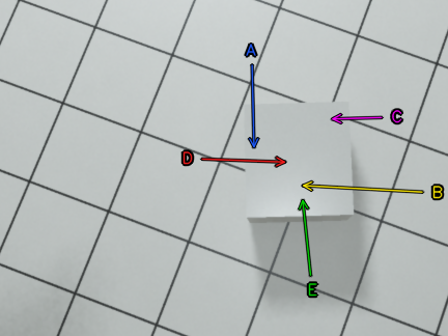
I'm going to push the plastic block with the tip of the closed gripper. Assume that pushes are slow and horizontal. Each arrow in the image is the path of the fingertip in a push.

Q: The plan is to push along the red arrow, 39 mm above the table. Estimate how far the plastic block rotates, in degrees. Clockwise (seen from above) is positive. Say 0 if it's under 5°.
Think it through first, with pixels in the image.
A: The push goes from (201, 159) to (284, 162).
In the image, it goes mostly right.
The center of mass is at (297, 164).
The push's line passes through the center of mass.
Pushing right, through the center of mass, slides it with almost no turn.
Answer: 0
